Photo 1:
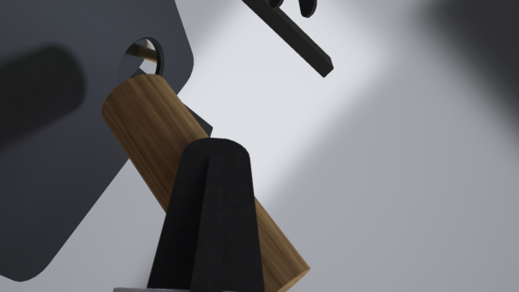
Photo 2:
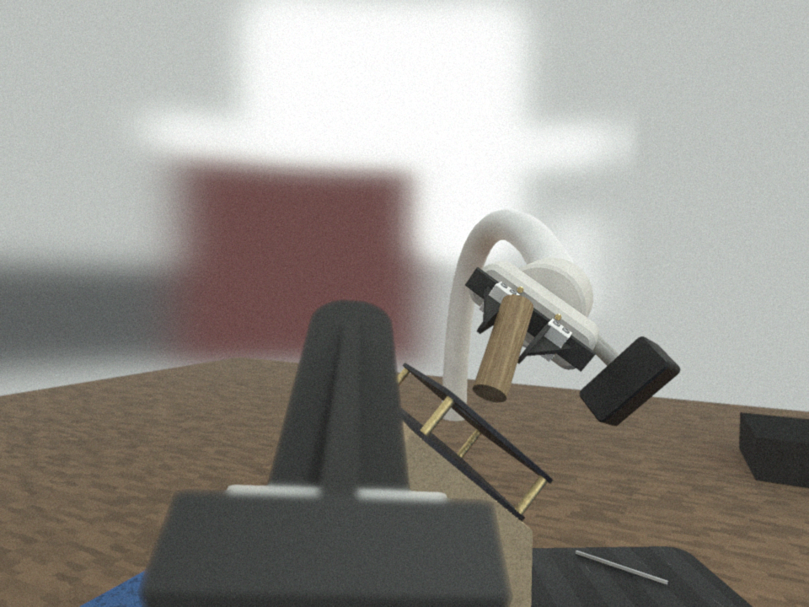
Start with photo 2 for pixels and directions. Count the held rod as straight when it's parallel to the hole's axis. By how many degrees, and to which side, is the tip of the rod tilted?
18° to the right
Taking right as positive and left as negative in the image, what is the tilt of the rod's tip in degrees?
18°
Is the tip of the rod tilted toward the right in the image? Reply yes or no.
yes
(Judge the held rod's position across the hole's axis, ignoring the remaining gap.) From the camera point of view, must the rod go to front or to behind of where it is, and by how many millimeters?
To front, 21 mm
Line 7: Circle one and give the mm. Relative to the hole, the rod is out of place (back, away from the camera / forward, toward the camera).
Back, away from the camera, 21 mm
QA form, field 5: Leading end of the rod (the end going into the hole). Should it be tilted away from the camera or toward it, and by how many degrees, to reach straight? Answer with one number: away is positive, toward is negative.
20°
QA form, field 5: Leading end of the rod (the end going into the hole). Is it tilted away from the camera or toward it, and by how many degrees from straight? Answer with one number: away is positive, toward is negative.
-20°
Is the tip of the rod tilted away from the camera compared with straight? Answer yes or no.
no
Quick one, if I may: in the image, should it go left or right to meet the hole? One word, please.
left
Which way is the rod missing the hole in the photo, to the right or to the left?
It's missing it to the right.
